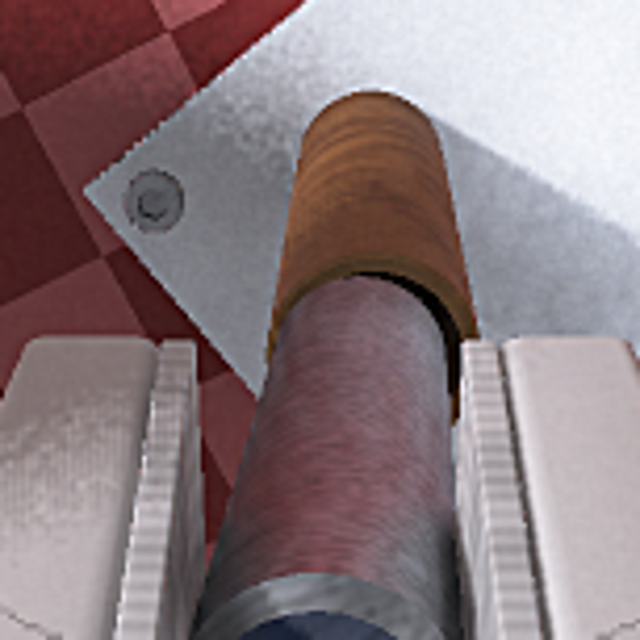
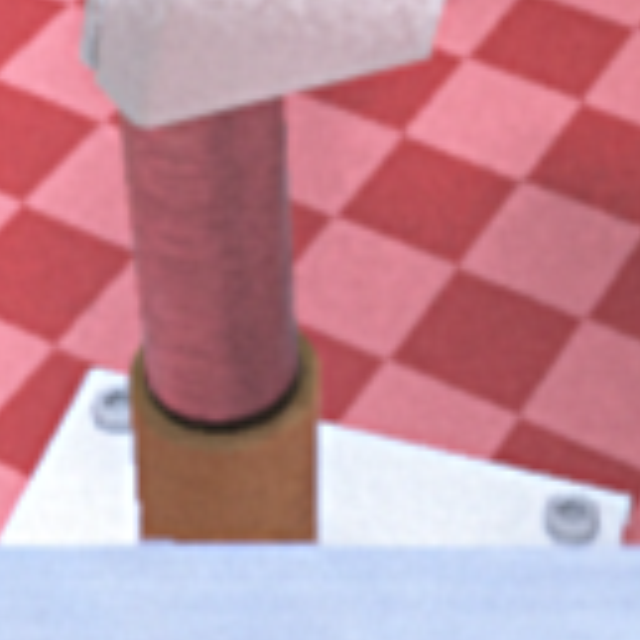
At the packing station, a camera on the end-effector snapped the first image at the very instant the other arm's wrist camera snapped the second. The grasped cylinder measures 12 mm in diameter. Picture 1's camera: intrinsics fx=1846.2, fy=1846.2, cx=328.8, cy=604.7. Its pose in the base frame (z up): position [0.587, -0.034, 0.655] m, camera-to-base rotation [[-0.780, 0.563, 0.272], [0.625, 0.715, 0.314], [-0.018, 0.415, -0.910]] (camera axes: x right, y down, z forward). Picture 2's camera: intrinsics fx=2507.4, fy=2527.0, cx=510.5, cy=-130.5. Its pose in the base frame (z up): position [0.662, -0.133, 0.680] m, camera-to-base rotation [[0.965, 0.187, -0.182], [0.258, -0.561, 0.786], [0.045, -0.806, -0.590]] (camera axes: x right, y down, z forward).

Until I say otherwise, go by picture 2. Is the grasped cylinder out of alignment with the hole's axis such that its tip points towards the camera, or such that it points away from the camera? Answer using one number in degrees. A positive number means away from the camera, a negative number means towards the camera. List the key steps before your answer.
Tip at [222, 367]
20 mm back along its center line: [208, 190]
If it were straight, that would be at [216, 181]
The difference has a component of 8.9 px towards the camera
At about 9.36 px/mm, that's 8.9 / 9.36 = 1.0 mm
Its tail end leans asin(1.0 / 20) = 3° that way, so its tip points away from the camera
So: 3
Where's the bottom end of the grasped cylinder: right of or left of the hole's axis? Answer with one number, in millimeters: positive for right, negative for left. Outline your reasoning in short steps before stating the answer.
Tip at [222, 367], hole at [224, 373]
Gap along the axis ≈ 1.9 mm
Pushed straight in, it lands at [223, 384]
Its miss has a component of 1.5 px left
Scale that way ≈ 12.61 px/mm
Offset = 1.5 / 12.61 = 0.1 mm
So: -0.1
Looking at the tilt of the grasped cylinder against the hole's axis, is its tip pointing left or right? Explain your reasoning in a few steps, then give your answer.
Tip at [222, 367]
20 mm back along its center line: [208, 190]
If it were straight, that would be at [216, 181]
The difference has a component of 8.4 px left
At about 13.55 px/mm, that's 8.4 / 13.55 = 0.6 mm
Its tail end leans asin(0.6 / 20) = 2° that way, so its tip points right
So: right
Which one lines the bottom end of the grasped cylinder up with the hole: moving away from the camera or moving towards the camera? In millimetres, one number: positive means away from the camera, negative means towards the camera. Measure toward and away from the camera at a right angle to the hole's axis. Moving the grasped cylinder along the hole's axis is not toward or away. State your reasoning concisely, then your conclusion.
Picture 2: tip at [222, 367], hole at [224, 373]
Picture 1: tip at [360, 358], hole at [373, 359]
Let g be the gap along the axis, d the offset away from picture 2's camera, and s the offset to the right in picture 2
s ≈ -0.1 mm
In picture 2 it looks 0.4 mm out along the axis: 0.68 g + 0.74 d = 0.4
In picture 1 it looks -0.9 mm across the axis (right is positive): 0.86 d - 0.52 s = -0.9
Solving: g = 1.8 mm, d = -1.1 mm
So: 1.1
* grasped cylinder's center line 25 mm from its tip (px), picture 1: [348, 464]
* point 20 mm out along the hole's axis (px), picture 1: [375, 455]
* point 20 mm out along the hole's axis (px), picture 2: [218, 189]
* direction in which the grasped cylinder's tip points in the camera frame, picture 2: [-0.02, 0.78, 0.63]
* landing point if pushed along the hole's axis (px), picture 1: [360, 350]
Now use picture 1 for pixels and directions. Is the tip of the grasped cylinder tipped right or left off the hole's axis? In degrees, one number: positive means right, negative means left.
1
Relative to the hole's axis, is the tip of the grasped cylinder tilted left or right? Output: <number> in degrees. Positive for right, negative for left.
1
